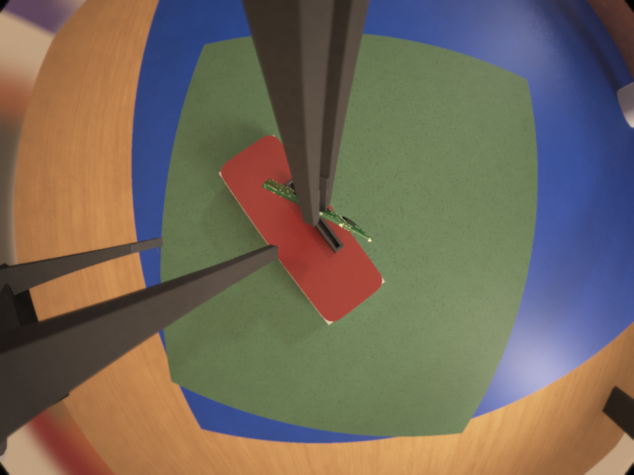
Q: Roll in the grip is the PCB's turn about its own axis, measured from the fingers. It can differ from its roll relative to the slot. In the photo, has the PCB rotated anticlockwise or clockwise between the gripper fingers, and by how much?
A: It has rotated 13° anticlockwise between the fingers.

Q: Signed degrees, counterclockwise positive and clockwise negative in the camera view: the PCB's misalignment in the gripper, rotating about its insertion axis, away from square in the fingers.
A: 13°

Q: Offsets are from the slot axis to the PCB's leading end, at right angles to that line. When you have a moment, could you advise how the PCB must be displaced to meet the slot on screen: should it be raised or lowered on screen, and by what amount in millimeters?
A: Lowered, 1.4 mm

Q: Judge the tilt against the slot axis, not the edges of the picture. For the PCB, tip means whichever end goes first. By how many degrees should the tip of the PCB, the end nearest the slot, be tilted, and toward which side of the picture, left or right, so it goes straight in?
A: 4° to the right

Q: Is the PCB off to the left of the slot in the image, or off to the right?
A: It's off to the left.

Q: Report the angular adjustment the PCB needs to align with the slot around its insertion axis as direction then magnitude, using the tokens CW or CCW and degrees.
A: CW 27

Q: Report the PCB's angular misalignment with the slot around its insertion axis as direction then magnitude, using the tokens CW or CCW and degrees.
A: CCW 27

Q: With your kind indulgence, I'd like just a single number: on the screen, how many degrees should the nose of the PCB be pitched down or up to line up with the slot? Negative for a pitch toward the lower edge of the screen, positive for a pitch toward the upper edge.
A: -22°

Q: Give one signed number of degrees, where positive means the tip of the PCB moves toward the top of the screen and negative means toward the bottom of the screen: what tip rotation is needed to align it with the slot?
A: -22
